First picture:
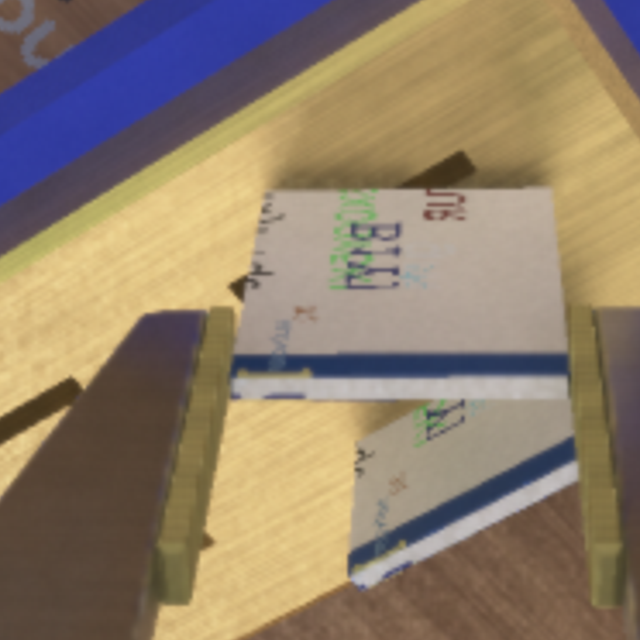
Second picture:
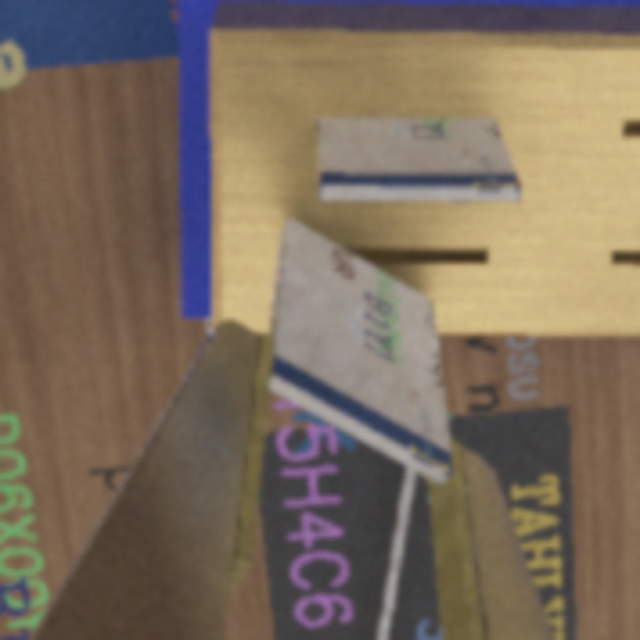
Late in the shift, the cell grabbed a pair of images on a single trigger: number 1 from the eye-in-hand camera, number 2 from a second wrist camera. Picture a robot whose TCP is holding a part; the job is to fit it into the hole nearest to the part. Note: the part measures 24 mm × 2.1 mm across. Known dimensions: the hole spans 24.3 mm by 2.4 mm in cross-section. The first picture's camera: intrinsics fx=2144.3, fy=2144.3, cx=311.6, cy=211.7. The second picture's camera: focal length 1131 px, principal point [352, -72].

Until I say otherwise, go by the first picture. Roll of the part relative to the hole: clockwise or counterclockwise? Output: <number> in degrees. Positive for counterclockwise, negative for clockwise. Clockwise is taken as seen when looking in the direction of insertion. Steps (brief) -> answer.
Across its leading end, its midline runs from [265, 201] to [551, 198]
Matched to the hole, that would run from [290, 269] to [529, 127]
So it's rolled about 32° clockwise
Answer: -32
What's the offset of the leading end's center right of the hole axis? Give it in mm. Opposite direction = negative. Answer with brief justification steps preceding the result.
Leading end at [407, 200], hole at [350, 229]
Gap along the axis ≈ 1.6 mm
Pushed straight in, it lands at [408, 191]
Its miss has a component of 55.2 px right
Scale that way ≈ 11.76 px/mm
Offset = 55.2 / 11.76 = 4.7 mm
Answer: 4.7
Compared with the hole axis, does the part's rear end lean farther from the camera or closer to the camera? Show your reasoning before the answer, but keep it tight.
If it were straight, the part would be seen about 28° from end-on
It's seen about 25° from end-on
Its rear end leans 28 - 25 = 3° closer to the camera, so its leading end points farther from the camera
Answer: closer
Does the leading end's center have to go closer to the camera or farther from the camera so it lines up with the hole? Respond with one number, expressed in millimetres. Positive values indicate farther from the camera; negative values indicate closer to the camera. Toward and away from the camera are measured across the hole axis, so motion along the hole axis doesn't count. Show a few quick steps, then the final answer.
The first picture: leading end at [407, 200], hole at [350, 229]
The second picture: leading end at [357, 264], hole at [401, 256]
Let g be the gap along the axis, d the offset away from the first picture's camera, and s the offset to the right in the first picture
s ≈ 4.7 mm
In the first picture it looks -2.9 mm out along the axis: 0.48 g + 0.88 d - 0.02 s = -2.9
In the second picture it looks 0.2 mm out along the axis: 0.51 g - 0.58 d - 0.63 s = 0.2
Solving: g = 1.6 mm, d = -4.1 mm
Answer: 4.1
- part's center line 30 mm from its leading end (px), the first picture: [399, 374]
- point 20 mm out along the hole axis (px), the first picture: [338, 353]
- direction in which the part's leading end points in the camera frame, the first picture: [0.06, -0.42, 0.91]
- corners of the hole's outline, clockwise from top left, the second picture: [314, 248], [489, 249], [488, 264], [314, 263]
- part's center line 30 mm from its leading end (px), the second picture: [359, 418]
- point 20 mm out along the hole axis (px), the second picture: [414, 342]
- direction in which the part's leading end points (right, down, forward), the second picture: [0.00, -0.29, 0.96]
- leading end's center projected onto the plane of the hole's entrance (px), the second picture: [357, 258]
